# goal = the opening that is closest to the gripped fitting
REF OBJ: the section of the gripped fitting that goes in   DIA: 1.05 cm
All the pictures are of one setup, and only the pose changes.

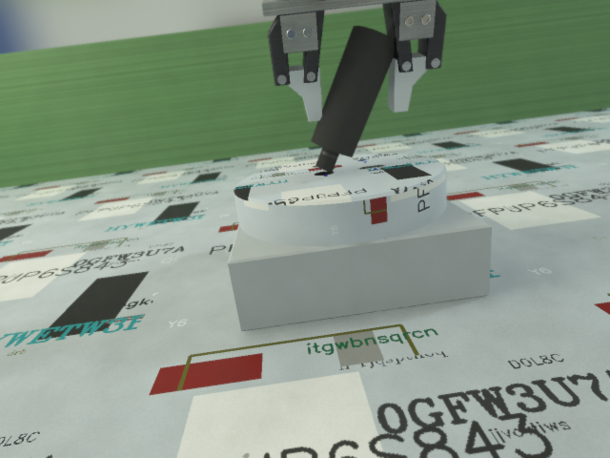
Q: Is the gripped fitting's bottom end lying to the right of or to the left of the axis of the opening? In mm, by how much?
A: right, 0.2 mm
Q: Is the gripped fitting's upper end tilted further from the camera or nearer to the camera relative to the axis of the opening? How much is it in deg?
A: further, 1.9°
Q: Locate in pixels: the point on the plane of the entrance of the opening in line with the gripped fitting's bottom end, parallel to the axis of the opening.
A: x=324, y=174

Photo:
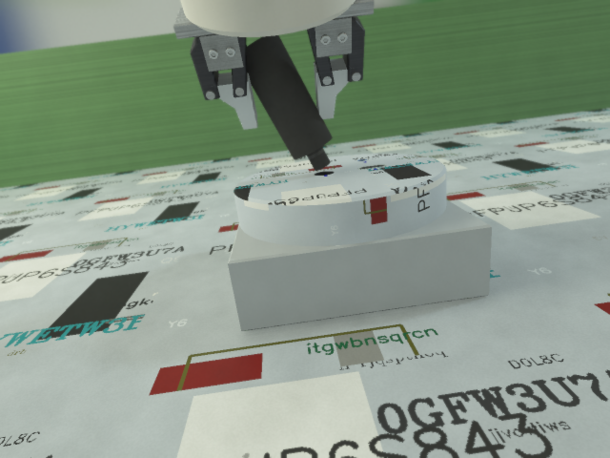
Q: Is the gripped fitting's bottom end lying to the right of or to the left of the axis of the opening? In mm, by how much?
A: left, 0.3 mm
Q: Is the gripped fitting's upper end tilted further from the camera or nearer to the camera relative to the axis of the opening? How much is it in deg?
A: nearer, 1.3°
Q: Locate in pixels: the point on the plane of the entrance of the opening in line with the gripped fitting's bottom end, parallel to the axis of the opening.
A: x=323, y=173

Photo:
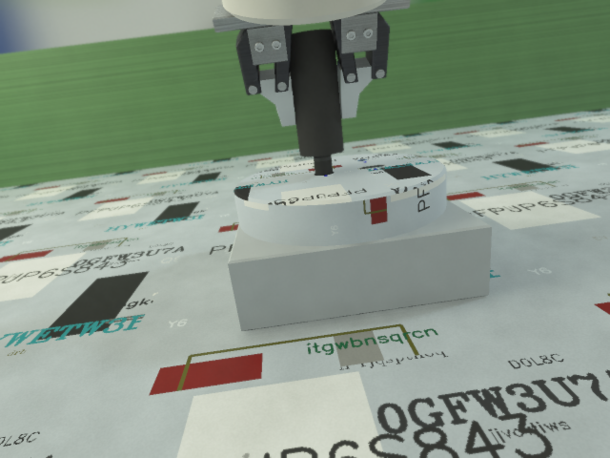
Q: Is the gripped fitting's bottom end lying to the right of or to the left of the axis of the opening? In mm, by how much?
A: 0.0 mm
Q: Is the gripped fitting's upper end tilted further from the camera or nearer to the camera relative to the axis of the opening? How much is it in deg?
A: 0.0°
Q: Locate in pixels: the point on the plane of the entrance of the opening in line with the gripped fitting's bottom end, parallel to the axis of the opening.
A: x=324, y=173
